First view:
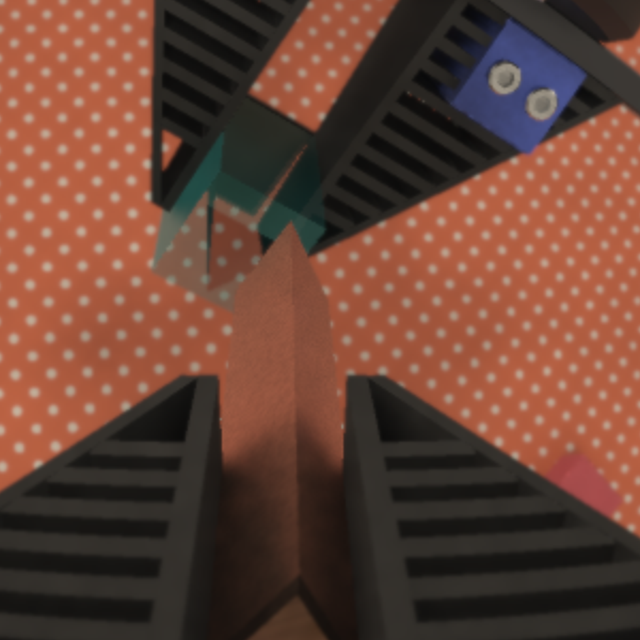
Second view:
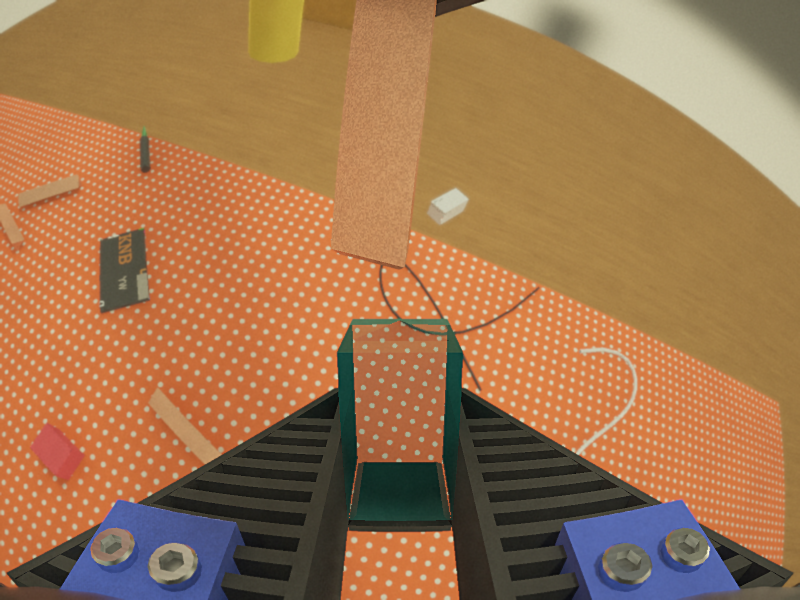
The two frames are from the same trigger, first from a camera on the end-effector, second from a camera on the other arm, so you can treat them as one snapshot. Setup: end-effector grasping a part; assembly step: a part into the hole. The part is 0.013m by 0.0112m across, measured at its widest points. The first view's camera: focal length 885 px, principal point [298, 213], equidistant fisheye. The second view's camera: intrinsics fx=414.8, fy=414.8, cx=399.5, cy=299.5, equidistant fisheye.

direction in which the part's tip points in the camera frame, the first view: [-0.02, -0.36, 0.93]
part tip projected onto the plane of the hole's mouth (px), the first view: [282, 218]
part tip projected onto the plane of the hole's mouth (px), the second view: [381, 348]
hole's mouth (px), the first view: [237, 251]
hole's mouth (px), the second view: [399, 333]

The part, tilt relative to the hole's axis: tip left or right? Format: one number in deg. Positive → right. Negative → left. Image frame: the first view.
1

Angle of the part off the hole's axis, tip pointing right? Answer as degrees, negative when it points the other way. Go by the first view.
1
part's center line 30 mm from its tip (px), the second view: [402, 52]
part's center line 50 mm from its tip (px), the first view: [286, 507]
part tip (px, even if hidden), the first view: [284, 269]
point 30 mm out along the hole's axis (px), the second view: [399, 154]

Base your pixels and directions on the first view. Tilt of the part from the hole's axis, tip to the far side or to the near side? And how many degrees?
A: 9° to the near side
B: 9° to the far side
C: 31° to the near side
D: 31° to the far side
B

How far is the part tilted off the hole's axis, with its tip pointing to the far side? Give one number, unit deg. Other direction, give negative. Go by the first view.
9
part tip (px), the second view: [380, 258]
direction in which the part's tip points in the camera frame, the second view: [-0.11, 0.94, 0.31]

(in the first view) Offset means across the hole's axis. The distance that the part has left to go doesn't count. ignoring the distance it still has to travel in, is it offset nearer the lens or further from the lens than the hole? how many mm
nearer the lens, 5.8 mm

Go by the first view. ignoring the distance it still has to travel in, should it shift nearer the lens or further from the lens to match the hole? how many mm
further from the lens, 5.8 mm

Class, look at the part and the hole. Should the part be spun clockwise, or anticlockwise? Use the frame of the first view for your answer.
anticlockwise

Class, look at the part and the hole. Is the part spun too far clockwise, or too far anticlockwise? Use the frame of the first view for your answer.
clockwise

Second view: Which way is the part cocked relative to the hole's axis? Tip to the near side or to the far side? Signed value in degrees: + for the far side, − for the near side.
7

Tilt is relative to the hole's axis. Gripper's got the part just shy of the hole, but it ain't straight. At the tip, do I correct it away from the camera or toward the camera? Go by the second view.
Toward
